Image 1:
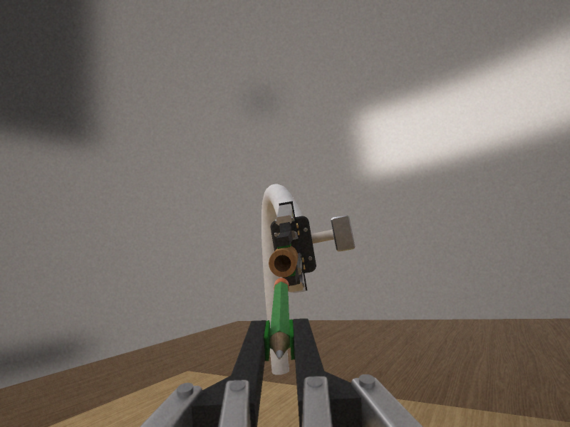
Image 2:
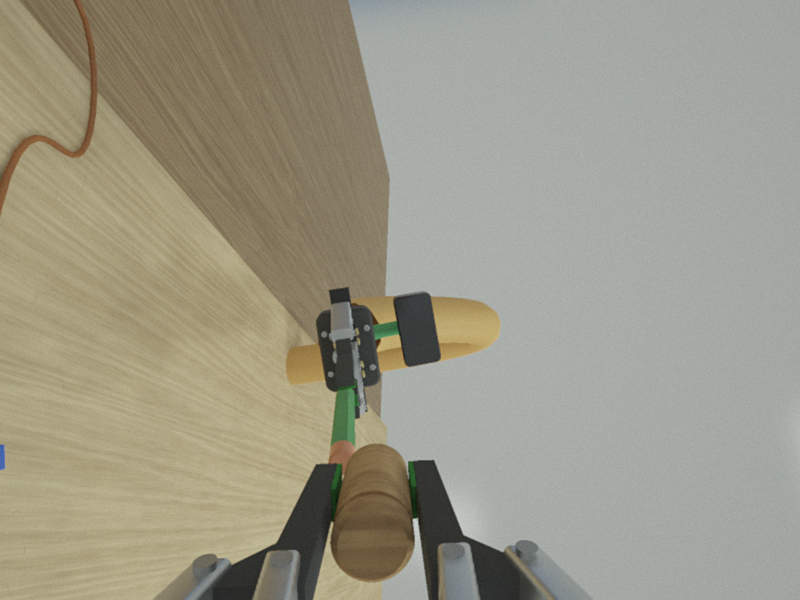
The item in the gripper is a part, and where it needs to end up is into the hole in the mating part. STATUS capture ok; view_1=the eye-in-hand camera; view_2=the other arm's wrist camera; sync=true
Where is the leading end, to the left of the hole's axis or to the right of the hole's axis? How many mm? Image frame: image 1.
0 mm

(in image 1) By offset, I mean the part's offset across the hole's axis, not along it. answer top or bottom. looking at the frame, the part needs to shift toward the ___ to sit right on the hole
top
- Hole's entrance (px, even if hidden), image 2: (376, 473)
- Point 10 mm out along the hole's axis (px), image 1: (281, 265)
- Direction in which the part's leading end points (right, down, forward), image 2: [0.12, 0.11, -0.99]
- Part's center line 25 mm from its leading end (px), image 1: (281, 296)

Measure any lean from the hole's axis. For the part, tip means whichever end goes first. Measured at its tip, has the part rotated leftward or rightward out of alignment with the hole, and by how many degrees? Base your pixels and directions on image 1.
Leftward, 4.3°

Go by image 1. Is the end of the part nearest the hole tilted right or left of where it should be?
left
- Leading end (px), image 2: (342, 463)
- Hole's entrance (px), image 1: (282, 263)
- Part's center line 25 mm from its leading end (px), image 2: (343, 436)
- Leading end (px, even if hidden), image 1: (281, 284)
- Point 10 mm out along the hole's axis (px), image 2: (376, 461)

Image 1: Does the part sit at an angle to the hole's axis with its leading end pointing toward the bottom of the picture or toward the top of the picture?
Up

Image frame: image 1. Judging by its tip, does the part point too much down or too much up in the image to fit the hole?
up
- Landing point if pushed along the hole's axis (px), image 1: (283, 280)
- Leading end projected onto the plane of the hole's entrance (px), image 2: (338, 480)
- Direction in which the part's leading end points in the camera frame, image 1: [-0.01, -0.07, 1.00]

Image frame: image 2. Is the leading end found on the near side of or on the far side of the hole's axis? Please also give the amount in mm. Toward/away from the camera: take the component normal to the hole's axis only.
4 mm to the far side

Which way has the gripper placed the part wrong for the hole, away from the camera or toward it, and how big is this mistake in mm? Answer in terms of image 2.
Away from the camera, 4 mm.
